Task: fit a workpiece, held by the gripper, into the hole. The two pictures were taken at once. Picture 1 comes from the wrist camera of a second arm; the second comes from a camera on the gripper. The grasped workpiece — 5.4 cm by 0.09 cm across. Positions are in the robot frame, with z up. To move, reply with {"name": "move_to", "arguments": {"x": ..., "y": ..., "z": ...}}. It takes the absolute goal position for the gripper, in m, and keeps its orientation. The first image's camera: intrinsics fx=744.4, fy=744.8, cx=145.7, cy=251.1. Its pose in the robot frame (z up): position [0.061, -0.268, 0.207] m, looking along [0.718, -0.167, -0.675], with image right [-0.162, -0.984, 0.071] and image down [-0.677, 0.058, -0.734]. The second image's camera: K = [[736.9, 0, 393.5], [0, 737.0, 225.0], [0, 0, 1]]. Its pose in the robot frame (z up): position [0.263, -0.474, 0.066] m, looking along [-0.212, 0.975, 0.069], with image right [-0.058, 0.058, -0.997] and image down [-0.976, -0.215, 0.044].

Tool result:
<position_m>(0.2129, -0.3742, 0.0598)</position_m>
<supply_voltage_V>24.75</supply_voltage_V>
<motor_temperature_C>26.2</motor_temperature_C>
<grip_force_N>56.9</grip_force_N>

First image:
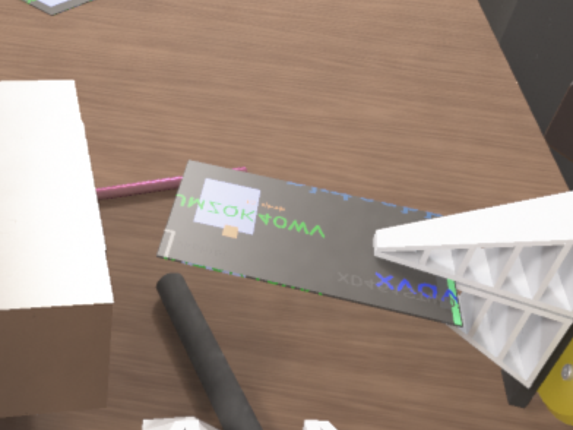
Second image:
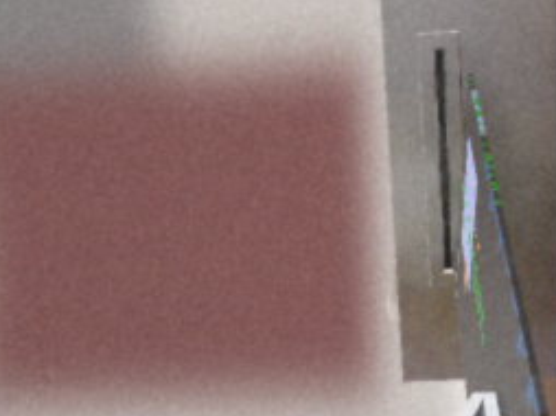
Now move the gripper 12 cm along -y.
{"name": "move_to", "arguments": {"x": 0.2129, "y": -0.4942, "z": 0.0598}}

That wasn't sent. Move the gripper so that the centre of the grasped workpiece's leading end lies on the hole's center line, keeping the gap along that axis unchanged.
{"name": "move_to", "arguments": {"x": 0.2159, "y": -0.3742, "z": 0.0635}}
